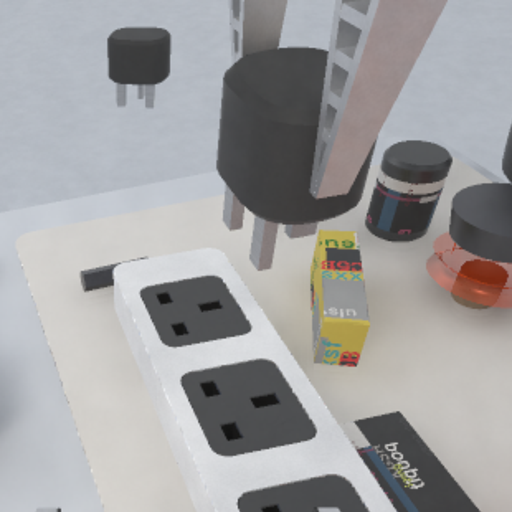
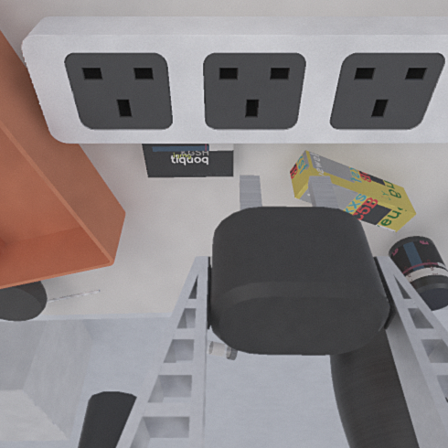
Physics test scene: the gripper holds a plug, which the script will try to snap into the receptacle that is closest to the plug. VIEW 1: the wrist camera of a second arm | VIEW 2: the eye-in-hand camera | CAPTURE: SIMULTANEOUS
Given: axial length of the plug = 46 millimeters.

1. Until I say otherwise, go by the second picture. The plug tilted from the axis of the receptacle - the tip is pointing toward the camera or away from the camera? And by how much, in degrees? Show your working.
If it were straight, the plug would be seen about 45° from end-on
It's seen about 44° from end-on
Its tail end leans 45 - 44 = 1° toward the camera, so its tip points away from the camera
Answer: away, 1°
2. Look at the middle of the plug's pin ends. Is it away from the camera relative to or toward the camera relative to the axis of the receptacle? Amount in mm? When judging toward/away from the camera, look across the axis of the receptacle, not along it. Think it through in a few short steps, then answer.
The second picture: tip at [280, 201], receptacle at [252, 94]
The first picture: tip at [275, 238], receptacle at [245, 404]
Let g be the gap along the axis, d the offset away from the second picture's camera, and s the offset to the right in the second picture
s ≈ 5.1 mm
In the second picture it looks 35.9 mm out along the axis: 0.49 g + 0.87 d - 0.02 s = 35.9
In the first picture it looks 50.3 mm out along the axis: 0.7 g + 0.44 d + 0.55 s = 50.3
Solving: g = 64.8 mm, d = 4.9 mm
Answer: away, 4.9 mm
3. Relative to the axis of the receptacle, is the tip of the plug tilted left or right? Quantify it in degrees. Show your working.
Tip at [280, 201]
30 mm back along its center line: [291, 274]
If it were straight, that would be at [292, 275]
The difference has a component of 1.2 px left
At about 3.61 px/mm, that's 1.2 / 3.61 = 0.3 mm
Its tail end leans asin(0.3 / 30) = 1° that way, so its tip points right
Answer: right, 1°
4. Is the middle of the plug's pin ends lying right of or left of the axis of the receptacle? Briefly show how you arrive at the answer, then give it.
Tip at [280, 201], receptacle at [252, 94]
Gap along the axis ≈ 64.3 mm
Pushed straight in, it lands at [265, 101]
Its miss has a component of 11.4 px right
Scale that way ≈ 2.25 px/mm
Offset = 11.4 / 2.25 = 5.1 mm
Answer: right
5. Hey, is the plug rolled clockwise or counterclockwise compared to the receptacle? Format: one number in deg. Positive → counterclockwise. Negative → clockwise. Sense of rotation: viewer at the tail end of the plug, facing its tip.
0
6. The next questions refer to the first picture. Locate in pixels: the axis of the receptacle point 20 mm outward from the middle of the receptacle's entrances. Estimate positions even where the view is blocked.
[252, 363]
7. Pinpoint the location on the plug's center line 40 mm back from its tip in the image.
[298, 102]
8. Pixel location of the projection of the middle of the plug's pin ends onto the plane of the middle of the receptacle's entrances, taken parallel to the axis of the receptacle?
[249, 391]
